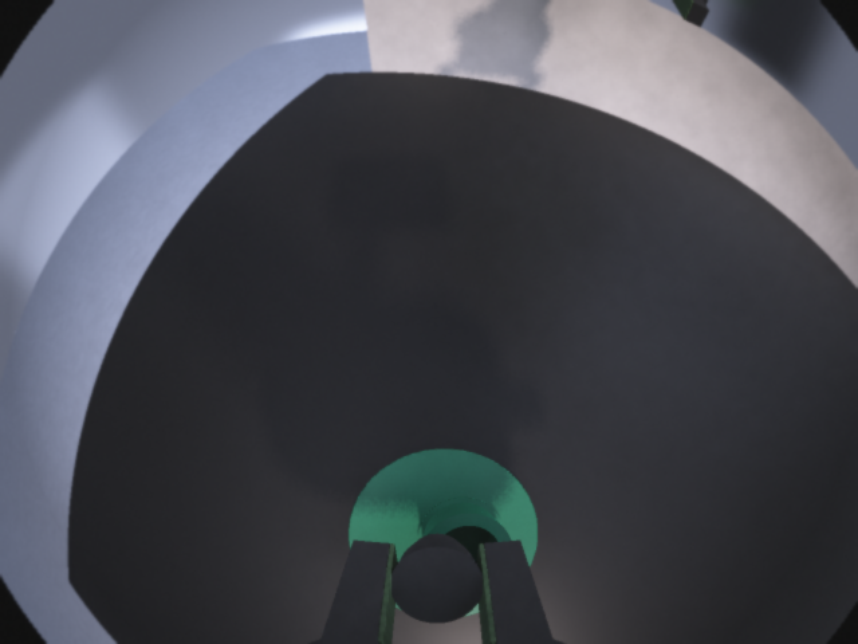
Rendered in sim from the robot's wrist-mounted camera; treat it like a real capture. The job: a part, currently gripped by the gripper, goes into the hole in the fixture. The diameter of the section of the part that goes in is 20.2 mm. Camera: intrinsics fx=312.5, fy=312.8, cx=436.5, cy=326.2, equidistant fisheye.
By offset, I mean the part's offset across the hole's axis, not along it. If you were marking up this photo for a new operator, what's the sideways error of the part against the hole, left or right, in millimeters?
Left, 9.2 mm
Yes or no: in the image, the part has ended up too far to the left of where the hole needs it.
Yes
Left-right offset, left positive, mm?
9.2 mm
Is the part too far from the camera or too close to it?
Too close to the camera, by 1.7 mm.
